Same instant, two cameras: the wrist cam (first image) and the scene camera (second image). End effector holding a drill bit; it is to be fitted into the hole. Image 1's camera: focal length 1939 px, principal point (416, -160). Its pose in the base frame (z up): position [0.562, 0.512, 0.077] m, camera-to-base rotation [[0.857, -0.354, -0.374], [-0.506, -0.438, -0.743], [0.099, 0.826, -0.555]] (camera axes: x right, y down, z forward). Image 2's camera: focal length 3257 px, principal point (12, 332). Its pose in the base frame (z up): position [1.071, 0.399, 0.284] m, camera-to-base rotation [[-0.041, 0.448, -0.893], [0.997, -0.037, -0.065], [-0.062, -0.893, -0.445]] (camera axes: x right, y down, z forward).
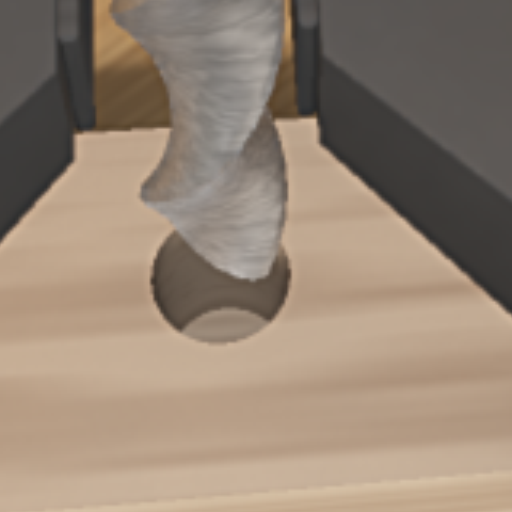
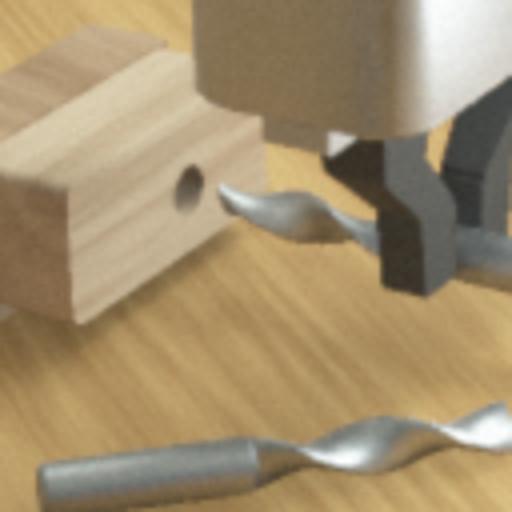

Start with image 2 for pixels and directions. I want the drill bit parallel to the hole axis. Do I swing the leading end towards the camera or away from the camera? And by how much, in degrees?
0 deg
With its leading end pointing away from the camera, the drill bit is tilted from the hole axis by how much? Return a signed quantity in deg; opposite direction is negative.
0
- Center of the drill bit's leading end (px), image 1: (217, 228)
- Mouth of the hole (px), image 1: (220, 276)
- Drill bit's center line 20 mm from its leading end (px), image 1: (206, 105)
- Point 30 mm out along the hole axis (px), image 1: (207, 101)
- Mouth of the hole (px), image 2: (188, 190)
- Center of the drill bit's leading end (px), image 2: (228, 200)
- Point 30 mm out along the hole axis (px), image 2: (318, 221)
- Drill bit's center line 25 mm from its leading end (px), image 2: (338, 225)
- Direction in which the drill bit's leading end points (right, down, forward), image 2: [-0.81, -0.22, 0.54]
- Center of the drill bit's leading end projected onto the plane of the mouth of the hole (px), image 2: (188, 190)
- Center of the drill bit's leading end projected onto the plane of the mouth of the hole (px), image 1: (221, 276)
